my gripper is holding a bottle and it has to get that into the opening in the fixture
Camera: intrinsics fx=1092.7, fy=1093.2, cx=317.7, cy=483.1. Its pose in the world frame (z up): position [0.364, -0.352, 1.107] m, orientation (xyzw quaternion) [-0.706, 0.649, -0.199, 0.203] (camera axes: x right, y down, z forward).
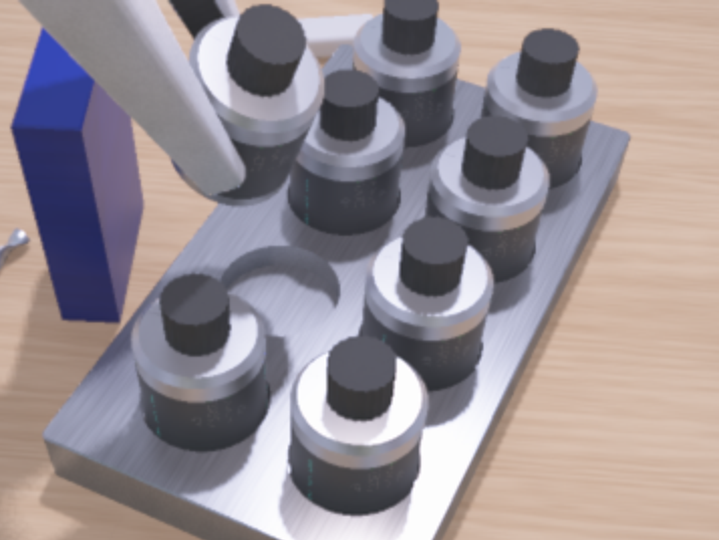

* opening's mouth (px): [279, 289]
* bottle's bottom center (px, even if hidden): [228, 155]
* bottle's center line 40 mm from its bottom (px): [263, 57]
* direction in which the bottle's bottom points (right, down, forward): [-0.28, 0.32, 0.90]
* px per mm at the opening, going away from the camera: 2.5
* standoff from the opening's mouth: 38.4 mm
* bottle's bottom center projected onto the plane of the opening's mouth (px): [235, 257]
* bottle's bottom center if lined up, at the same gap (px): [277, 189]
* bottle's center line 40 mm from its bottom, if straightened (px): [220, 23]

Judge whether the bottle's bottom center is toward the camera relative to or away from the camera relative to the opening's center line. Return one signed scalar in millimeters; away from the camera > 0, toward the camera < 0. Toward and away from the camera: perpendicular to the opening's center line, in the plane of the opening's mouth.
13.6

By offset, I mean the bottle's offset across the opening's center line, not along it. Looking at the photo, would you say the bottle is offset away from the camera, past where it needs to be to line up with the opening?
Yes

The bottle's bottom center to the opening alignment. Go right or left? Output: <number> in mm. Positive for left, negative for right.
-12.9

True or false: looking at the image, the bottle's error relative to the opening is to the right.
False

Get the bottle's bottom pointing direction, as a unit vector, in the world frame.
[0.21, 0.28, -0.94]

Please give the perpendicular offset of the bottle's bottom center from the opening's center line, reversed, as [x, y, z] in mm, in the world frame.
[-11.7, -14.6, 0.0]

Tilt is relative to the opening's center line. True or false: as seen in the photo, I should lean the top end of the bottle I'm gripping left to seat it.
True

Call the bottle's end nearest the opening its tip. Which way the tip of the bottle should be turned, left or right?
It should be turned to the right.

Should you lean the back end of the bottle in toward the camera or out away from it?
away

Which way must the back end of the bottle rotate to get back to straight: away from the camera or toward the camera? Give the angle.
Away from the camera, 15°

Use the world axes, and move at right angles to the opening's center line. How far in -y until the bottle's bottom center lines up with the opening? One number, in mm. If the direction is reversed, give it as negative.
14.6
